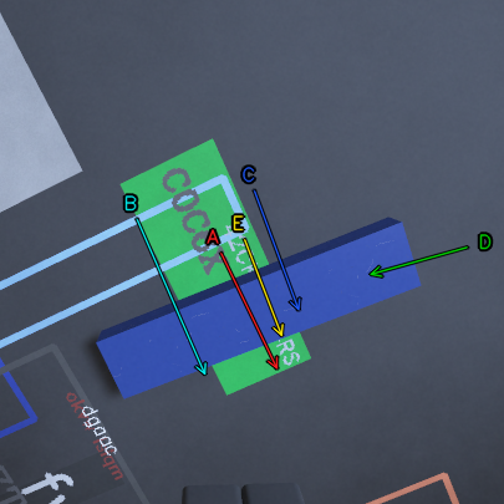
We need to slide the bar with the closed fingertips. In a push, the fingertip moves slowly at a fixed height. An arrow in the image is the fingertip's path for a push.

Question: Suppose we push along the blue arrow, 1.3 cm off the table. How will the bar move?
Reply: It slides, and turns clockwise by about 20° (seen from above).
